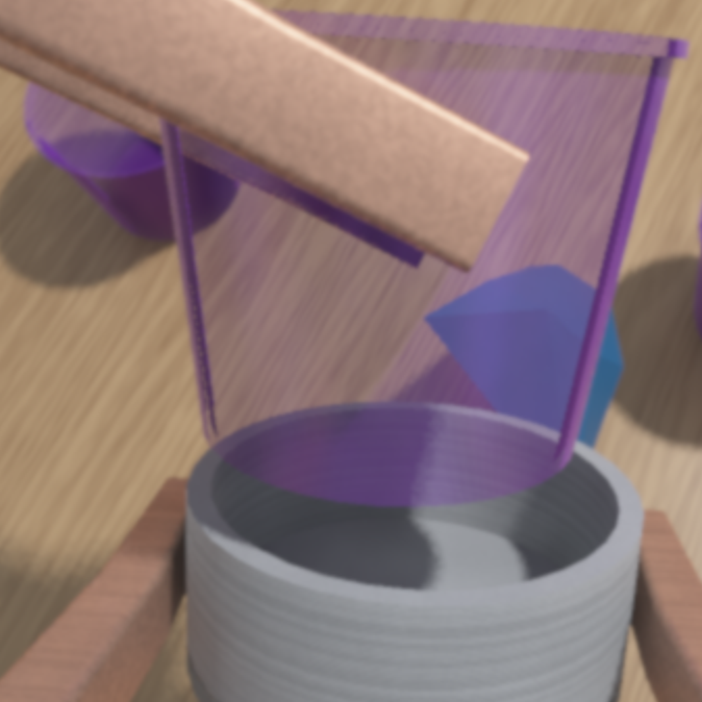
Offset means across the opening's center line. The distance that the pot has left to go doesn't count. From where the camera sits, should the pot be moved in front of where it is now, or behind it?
behind
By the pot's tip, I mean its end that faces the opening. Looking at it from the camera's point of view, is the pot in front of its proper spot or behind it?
front
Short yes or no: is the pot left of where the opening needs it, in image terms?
Yes
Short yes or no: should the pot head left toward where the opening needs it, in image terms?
No
